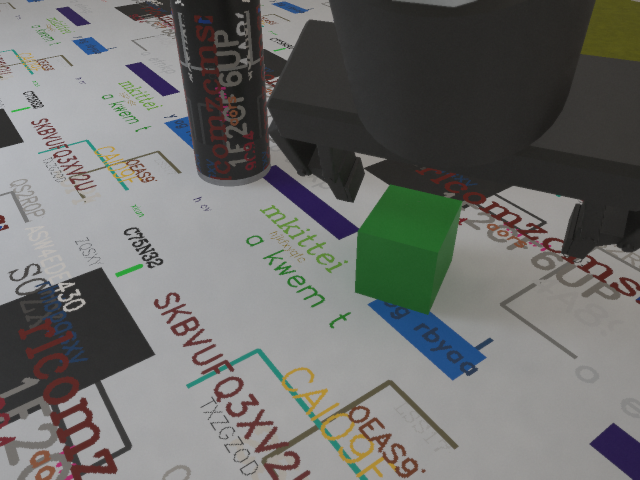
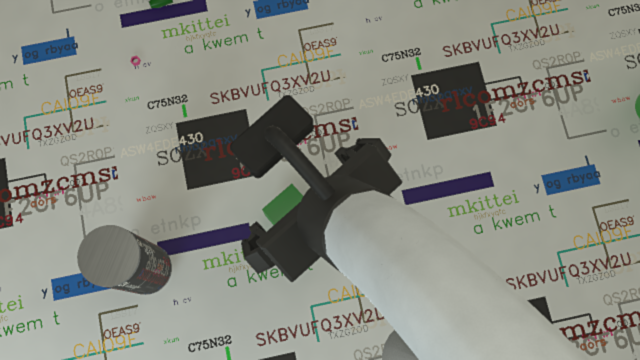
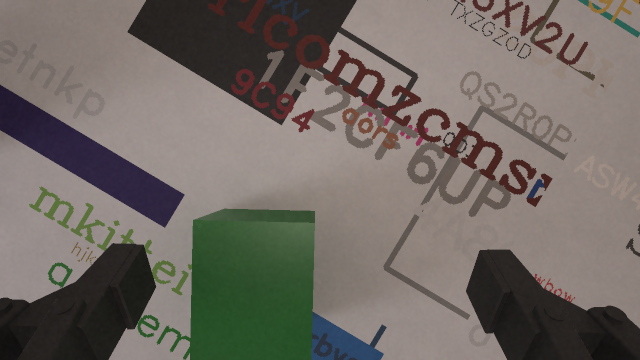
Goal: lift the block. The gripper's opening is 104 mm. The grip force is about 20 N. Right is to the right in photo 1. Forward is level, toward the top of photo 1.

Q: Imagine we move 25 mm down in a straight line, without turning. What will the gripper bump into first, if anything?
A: Nothing
